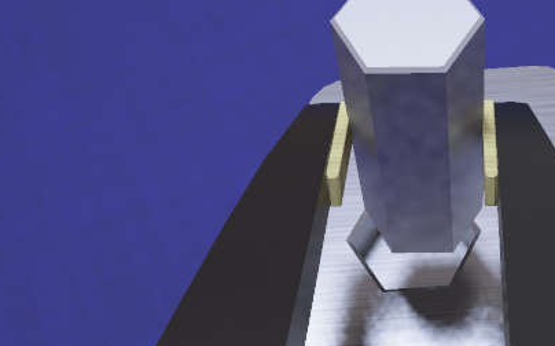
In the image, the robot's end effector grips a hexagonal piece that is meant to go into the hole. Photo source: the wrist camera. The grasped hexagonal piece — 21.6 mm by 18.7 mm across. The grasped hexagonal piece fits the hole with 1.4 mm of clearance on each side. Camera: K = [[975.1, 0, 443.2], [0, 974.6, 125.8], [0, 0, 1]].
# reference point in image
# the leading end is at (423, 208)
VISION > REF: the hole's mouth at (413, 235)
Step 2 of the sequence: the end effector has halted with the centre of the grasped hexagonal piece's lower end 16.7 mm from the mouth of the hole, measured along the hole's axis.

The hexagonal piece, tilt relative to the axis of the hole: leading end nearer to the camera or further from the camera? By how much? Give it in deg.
1 degree nearer

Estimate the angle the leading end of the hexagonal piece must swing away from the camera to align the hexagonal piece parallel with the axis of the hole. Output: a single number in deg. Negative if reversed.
1

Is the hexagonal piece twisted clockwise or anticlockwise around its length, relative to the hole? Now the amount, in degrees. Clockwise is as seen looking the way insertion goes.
4 degrees clockwise

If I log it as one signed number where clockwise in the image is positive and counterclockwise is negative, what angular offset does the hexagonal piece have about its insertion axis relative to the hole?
4°

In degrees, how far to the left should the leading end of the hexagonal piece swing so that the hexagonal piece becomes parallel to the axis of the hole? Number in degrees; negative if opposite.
0

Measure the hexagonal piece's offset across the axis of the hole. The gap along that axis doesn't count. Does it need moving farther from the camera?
Yes.

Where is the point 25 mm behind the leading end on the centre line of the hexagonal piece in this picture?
(416, 130)

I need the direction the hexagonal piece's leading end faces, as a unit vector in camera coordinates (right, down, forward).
[0.03, 0.57, 0.82]

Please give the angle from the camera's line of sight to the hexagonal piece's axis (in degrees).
30

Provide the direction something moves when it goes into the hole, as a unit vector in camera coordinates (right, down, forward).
[0.02, 0.56, 0.83]

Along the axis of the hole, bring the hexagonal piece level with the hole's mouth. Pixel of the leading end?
(426, 250)

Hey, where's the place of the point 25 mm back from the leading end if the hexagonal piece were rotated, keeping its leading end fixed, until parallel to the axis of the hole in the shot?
(418, 132)
